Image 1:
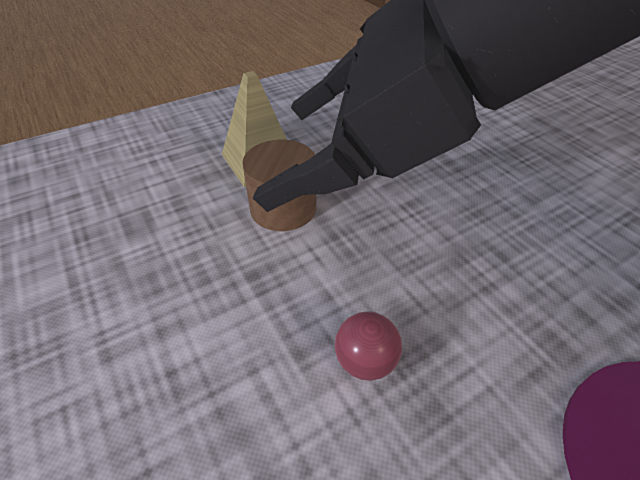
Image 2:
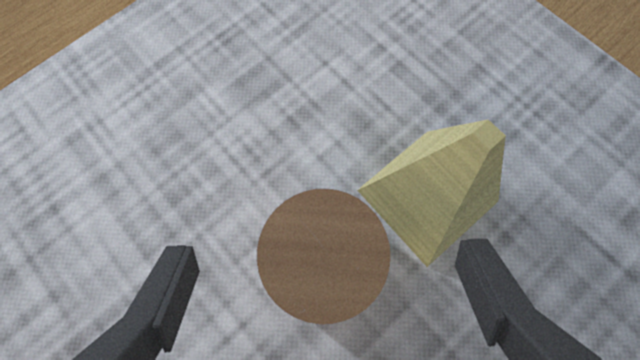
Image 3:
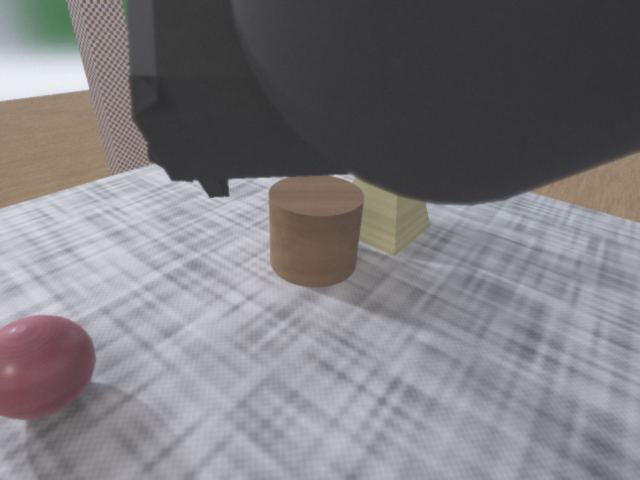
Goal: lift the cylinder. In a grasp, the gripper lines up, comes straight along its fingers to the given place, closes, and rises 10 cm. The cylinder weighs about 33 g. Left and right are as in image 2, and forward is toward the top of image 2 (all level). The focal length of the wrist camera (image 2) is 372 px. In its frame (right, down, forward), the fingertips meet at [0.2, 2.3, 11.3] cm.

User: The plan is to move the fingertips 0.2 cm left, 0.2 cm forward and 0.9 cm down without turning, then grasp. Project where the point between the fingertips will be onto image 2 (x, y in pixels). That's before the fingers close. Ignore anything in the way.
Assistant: [320, 251]

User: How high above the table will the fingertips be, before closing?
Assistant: 3.5 cm

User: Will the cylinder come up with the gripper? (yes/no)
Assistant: yes

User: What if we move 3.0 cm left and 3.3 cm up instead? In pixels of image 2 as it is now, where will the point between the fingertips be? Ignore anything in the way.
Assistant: [190, 240]

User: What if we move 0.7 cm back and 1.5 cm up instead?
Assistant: [326, 277]
